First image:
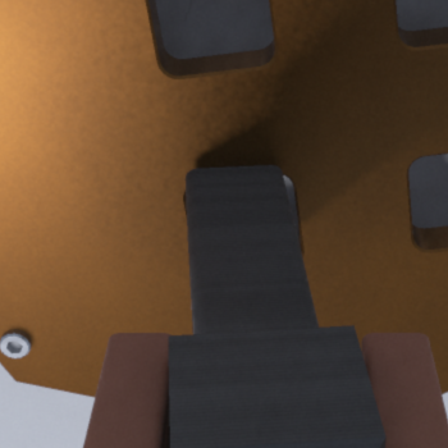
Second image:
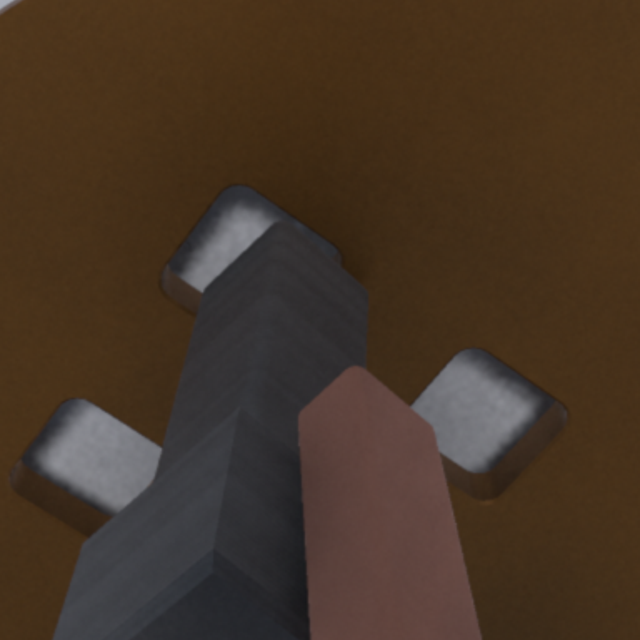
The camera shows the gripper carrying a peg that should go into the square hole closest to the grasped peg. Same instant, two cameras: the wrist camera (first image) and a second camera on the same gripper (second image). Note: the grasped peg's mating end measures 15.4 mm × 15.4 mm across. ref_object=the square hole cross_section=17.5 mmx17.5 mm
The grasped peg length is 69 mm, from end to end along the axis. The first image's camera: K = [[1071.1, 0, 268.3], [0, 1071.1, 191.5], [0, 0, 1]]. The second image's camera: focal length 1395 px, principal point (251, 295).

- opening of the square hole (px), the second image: (250, 272)
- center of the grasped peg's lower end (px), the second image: (285, 296)
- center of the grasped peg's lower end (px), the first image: (234, 210)
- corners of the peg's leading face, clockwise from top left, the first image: (184, 169), (282, 164), (282, 248), (188, 253)
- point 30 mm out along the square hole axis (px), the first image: (241, 336)

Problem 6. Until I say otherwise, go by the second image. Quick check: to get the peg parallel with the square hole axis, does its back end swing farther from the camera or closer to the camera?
closer

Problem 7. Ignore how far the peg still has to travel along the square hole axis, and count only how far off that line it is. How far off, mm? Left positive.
-4.4 mm

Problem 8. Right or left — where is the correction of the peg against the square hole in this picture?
Left

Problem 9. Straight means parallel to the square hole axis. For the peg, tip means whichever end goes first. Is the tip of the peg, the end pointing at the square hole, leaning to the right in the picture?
Yes

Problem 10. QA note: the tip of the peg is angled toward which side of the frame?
Right
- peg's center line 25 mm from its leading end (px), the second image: (268, 407)
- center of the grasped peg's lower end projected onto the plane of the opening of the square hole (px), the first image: (235, 202)
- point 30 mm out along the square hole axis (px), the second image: (237, 386)
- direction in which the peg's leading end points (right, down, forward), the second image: [0.09, -0.47, 0.88]
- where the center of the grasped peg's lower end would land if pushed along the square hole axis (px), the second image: (285, 288)
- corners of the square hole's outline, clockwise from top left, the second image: (233, 177), (350, 259), (266, 362), (151, 286)
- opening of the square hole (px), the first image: (244, 226)

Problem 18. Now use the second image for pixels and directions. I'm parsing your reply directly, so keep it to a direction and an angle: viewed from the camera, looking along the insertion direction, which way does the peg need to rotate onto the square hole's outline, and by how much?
counterclockwise 7°

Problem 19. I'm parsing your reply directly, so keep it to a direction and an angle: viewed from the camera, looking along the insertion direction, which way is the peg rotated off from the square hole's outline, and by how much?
clockwise 7°

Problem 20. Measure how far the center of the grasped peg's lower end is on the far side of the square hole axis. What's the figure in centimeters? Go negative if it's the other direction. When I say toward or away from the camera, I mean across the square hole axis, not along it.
0.17
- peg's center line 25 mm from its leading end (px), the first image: (246, 296)

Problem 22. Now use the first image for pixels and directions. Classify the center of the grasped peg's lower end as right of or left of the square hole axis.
left

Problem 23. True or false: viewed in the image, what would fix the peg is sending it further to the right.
True
